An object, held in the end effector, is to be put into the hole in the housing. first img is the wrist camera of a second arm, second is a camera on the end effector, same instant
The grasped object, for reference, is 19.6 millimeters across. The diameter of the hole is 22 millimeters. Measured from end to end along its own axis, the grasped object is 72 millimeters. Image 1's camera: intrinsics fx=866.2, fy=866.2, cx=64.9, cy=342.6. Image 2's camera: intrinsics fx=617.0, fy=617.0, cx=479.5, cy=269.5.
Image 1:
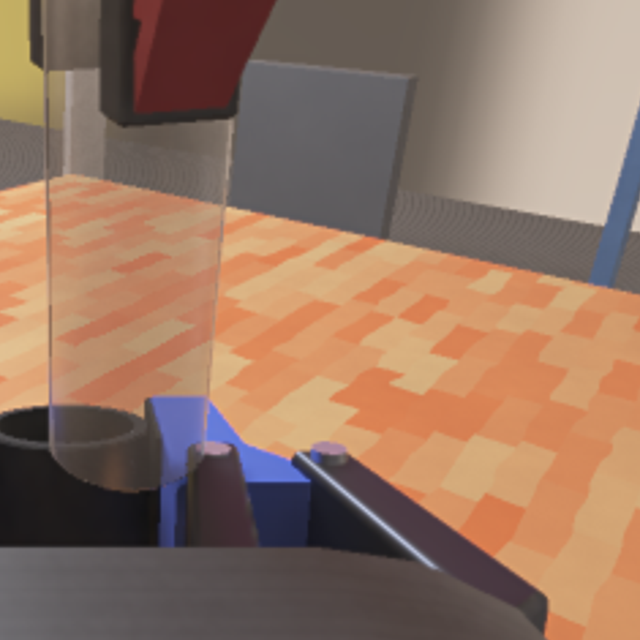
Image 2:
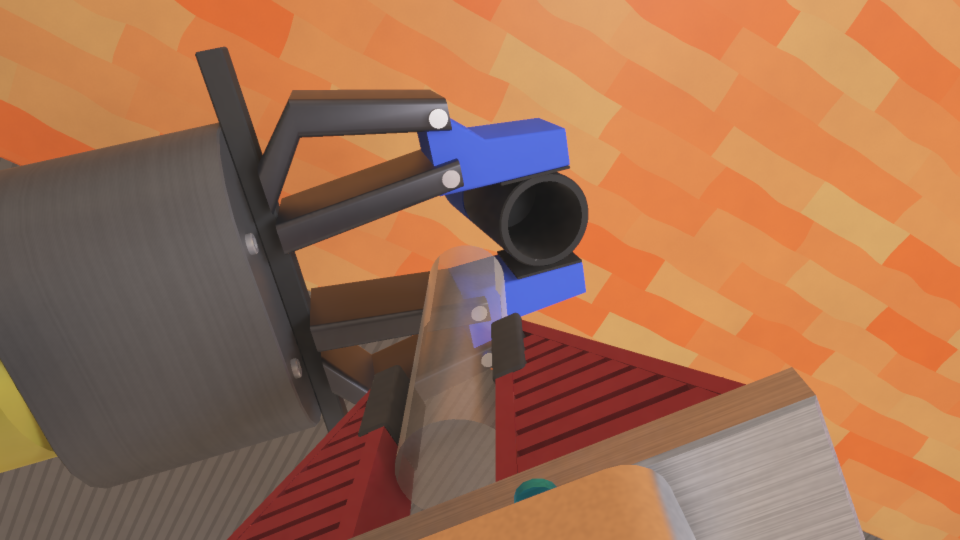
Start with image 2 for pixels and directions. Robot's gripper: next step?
Swing the object's back end 18° to the right and 4° toward the top of the picture, pivoting on its tip. Move the object 24 mm to the right and 13 mm toward the top of the picture. Then push it straight in.
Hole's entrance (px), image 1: (65, 423)
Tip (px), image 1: (126, 448)
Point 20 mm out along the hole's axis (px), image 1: (64, 297)
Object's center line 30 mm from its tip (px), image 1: (134, 225)
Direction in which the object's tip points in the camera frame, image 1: [0.00, 0.88, 0.47]
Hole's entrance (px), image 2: (545, 221)
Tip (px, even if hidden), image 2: (466, 278)
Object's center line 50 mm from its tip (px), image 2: (461, 388)
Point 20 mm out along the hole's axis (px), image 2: (579, 241)
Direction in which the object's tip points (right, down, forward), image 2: [0.00, -0.40, 0.92]
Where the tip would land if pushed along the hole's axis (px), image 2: (462, 274)
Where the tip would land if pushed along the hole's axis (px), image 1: (126, 475)

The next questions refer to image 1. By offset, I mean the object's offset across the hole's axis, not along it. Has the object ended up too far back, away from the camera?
No

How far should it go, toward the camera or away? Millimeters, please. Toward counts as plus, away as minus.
-25 mm
